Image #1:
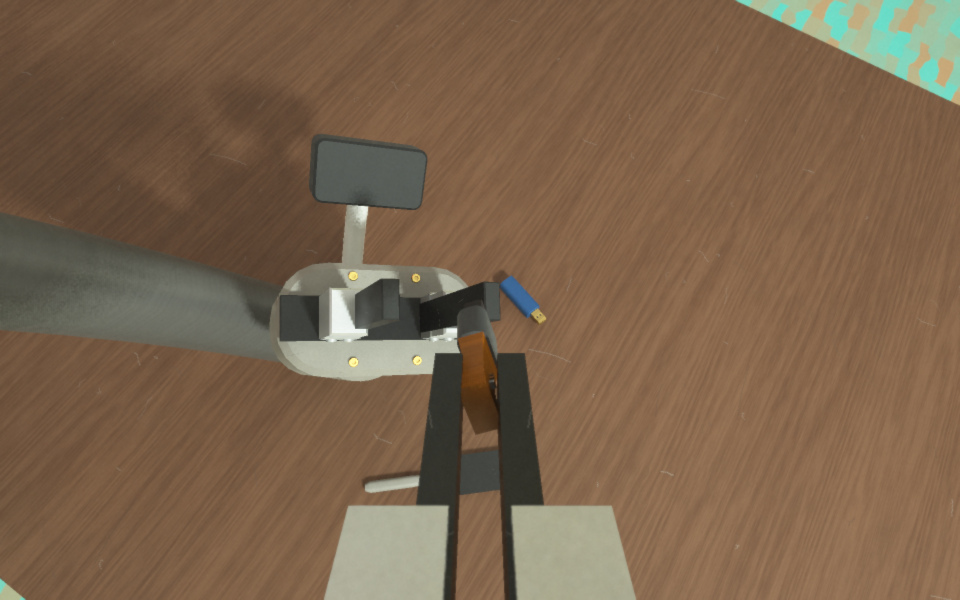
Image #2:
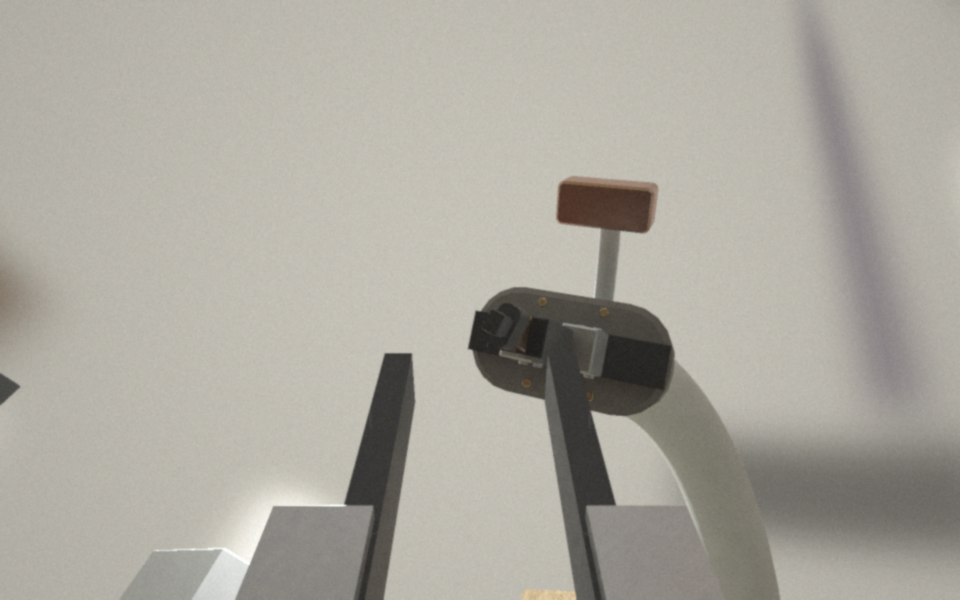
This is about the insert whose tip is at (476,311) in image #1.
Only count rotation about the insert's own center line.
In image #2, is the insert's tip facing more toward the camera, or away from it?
Toward
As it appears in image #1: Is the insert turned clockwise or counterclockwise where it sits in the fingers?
Counterclockwise
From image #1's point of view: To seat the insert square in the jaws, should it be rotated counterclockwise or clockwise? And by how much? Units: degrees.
17 degrees clockwise
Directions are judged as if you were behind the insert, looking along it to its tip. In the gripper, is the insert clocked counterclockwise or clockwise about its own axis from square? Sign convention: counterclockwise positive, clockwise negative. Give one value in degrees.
+17
